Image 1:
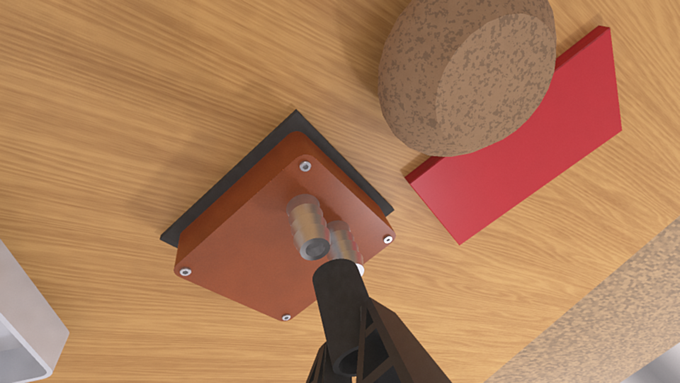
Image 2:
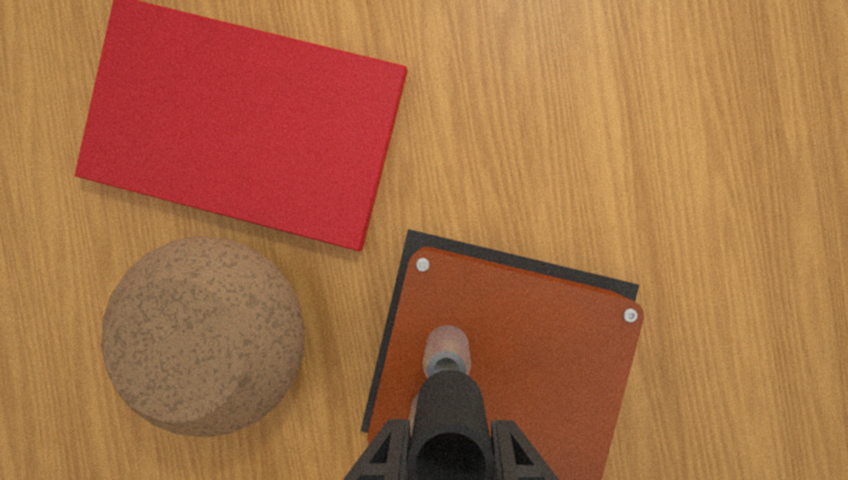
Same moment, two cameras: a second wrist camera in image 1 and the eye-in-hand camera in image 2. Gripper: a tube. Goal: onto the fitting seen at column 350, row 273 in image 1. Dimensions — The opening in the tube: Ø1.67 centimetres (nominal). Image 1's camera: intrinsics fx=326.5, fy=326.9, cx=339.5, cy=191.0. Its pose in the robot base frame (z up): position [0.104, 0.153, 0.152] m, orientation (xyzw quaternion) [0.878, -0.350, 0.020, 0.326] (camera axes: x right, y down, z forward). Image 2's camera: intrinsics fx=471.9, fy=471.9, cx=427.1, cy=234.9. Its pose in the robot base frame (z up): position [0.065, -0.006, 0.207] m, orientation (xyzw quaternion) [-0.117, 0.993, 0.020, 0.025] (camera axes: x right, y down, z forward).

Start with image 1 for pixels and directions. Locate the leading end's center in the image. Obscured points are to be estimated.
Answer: (335, 275)

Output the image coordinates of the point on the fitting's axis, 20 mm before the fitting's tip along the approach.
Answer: (364, 310)

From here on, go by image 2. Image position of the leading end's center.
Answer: (450, 401)

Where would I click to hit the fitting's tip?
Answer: (446, 370)

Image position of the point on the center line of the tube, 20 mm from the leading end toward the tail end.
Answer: (450, 430)

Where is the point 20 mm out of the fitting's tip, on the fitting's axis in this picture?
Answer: (445, 393)

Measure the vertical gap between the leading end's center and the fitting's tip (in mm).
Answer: 2.9

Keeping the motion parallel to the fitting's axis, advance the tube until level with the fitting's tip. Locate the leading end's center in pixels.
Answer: (450, 398)

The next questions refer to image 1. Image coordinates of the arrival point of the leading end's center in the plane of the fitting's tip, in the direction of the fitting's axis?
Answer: (333, 270)

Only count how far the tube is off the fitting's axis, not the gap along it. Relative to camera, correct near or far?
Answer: Far

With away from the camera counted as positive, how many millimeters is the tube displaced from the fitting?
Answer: -6.4 mm

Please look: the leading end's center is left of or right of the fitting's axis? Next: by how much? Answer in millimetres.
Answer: 6.7 mm left

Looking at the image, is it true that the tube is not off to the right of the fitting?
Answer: Yes
